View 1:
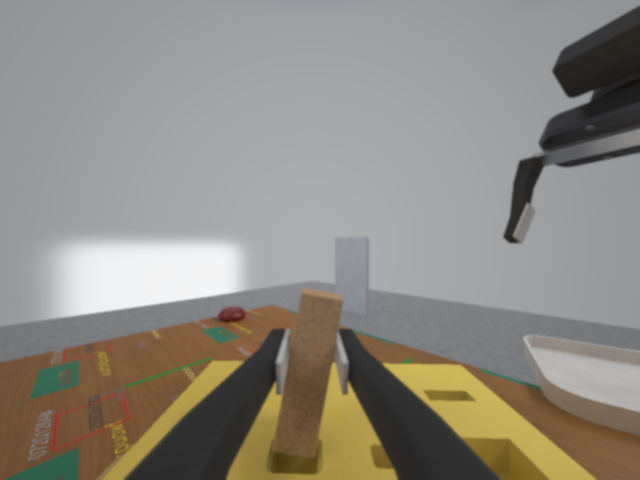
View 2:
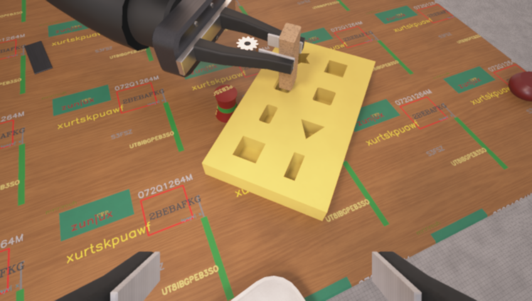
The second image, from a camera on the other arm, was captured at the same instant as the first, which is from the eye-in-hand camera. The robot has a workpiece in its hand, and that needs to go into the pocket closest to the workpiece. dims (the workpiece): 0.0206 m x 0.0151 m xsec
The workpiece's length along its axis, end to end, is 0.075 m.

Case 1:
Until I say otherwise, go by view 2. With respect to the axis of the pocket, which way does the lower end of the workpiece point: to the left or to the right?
Right
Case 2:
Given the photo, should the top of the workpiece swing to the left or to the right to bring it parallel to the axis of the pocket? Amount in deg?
2 deg right
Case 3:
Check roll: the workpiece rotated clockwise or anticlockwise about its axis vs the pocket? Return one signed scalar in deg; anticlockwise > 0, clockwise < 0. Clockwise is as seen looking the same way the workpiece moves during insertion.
2
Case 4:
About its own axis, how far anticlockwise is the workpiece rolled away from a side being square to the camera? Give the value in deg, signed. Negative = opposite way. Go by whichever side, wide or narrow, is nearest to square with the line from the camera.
-17
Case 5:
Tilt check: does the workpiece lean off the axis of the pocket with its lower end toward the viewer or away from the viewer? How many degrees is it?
10 deg away
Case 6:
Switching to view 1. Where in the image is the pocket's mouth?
[295, 453]
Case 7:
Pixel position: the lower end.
[294, 441]
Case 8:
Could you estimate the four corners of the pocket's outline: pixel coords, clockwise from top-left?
[276, 438], [318, 440], [318, 470], [269, 468]
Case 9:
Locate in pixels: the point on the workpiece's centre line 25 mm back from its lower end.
[303, 392]
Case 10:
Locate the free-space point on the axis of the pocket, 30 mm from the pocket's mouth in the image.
[295, 391]
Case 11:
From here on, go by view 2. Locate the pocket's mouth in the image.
[284, 83]
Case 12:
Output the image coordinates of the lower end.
[287, 82]
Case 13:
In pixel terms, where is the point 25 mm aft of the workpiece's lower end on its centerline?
[288, 68]
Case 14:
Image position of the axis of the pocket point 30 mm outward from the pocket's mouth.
[286, 63]
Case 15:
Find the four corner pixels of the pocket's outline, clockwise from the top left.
[281, 75], [294, 79], [288, 92], [274, 87]
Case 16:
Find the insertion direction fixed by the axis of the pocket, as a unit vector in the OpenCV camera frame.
[-0.02, 0.54, 0.84]
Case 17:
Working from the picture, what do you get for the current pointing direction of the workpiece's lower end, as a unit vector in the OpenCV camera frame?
[0.04, 0.38, 0.92]
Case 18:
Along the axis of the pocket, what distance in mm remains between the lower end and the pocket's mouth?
3 mm
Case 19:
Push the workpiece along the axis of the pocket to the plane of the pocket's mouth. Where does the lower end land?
[287, 84]
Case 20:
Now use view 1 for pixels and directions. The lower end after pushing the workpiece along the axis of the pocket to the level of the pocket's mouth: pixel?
[294, 447]
